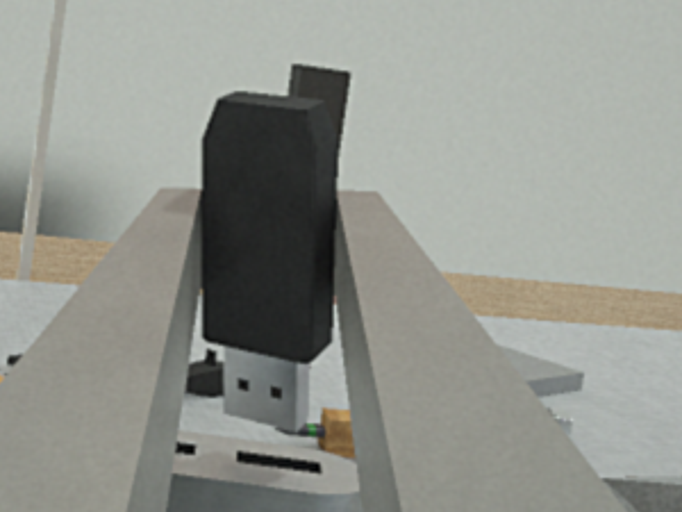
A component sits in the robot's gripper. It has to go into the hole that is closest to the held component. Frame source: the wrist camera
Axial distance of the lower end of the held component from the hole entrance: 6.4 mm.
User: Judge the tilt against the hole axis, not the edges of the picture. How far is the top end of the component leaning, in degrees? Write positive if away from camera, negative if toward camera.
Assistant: -12°

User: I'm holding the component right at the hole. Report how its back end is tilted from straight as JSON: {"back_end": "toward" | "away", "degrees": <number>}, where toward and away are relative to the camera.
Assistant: {"back_end": "toward", "degrees": 12}

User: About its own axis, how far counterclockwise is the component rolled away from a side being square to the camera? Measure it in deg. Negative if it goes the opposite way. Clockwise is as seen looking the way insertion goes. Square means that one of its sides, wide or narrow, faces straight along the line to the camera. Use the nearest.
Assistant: -25

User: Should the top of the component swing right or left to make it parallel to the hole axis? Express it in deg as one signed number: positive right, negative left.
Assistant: 7

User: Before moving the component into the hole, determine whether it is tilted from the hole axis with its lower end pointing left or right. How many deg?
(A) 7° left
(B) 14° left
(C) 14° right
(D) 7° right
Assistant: D

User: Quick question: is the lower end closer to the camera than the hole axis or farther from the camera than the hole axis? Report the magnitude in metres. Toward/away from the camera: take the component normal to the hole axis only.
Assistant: closer, 0.0002 m

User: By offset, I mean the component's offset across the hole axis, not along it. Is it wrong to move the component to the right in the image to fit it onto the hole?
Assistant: No

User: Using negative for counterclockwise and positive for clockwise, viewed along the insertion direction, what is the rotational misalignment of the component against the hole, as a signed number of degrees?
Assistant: +25°

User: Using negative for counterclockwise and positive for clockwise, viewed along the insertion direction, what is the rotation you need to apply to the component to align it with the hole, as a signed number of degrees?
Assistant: -25°

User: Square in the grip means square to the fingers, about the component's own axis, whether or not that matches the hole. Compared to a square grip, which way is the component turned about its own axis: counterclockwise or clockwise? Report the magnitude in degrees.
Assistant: clockwise, 25°

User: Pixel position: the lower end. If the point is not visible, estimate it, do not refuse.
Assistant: (265, 417)

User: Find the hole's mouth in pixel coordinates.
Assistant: (279, 462)

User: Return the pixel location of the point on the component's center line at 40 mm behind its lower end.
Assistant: (269, 157)

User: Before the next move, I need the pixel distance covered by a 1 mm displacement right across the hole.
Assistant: 6.8

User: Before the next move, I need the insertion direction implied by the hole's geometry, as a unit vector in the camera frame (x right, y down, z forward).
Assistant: [-0.14, 0.99, 0.05]

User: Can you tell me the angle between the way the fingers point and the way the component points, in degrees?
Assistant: 90°

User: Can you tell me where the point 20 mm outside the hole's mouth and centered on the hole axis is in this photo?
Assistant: (298, 330)

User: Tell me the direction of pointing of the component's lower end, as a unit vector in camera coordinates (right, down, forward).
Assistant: [-0.01, 0.97, 0.25]

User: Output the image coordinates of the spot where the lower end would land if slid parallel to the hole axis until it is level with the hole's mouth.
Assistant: (259, 459)

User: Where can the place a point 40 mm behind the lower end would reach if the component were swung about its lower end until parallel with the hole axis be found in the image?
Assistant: (304, 150)
